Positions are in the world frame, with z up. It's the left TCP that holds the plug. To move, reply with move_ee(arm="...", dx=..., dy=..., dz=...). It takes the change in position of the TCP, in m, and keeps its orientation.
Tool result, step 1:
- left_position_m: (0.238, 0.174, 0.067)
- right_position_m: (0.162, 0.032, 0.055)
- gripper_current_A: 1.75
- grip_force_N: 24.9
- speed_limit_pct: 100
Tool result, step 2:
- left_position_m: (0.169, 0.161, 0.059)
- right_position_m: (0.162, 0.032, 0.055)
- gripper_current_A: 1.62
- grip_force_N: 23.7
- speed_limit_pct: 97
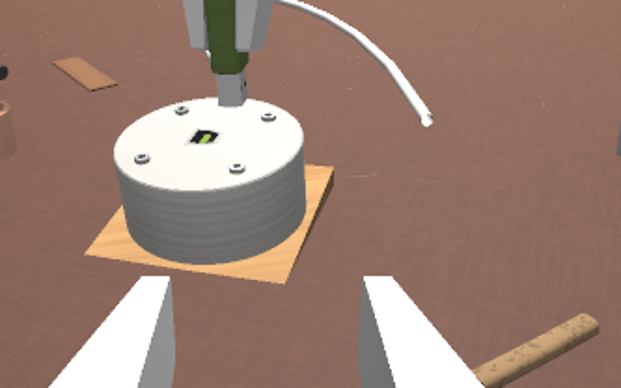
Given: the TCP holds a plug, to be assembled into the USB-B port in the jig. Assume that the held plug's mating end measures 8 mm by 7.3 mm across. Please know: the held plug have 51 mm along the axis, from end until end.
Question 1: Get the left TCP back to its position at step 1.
move_ee(arm="left", dx=0.069, dy=0.013, dz=0.008)
